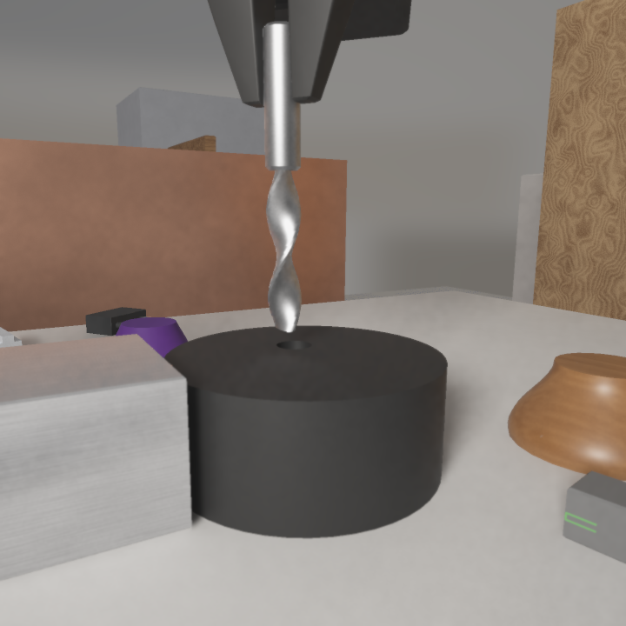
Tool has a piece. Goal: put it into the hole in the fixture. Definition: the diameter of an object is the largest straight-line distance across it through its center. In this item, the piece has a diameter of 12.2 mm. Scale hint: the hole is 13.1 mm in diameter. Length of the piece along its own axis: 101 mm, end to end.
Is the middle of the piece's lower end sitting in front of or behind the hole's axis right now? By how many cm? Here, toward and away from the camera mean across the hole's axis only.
In front, 0.10 cm
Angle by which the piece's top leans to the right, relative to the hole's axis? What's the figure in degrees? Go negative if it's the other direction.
0
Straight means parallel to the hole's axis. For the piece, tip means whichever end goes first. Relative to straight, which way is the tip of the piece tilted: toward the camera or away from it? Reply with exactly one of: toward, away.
away
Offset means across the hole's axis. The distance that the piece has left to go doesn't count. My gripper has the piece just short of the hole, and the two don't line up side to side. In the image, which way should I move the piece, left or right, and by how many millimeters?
Right, 3.3 mm
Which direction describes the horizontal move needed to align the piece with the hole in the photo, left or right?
Right
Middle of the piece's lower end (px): x=285, y=328
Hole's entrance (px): x=294, y=344
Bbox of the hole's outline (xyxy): [276, 340, 311, 349]
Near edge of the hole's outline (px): x=294, y=349
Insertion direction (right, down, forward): [-0.01, 0.98, 0.18]
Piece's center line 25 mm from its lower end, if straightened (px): x=284, y=259
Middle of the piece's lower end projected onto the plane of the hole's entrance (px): x=285, y=345
